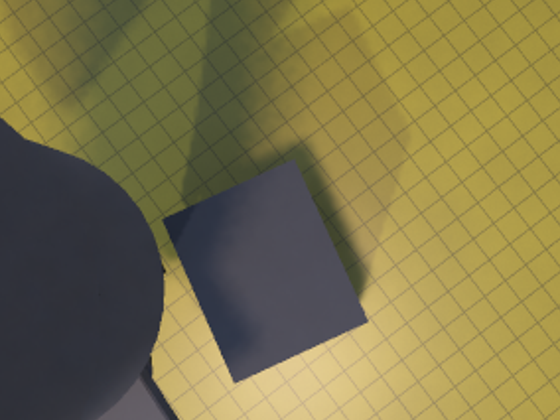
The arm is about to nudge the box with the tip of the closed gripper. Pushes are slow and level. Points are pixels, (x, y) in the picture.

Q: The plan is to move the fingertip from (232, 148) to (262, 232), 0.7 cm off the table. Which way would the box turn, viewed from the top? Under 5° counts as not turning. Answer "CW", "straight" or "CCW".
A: straight

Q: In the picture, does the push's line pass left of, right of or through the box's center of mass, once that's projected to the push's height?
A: Through it
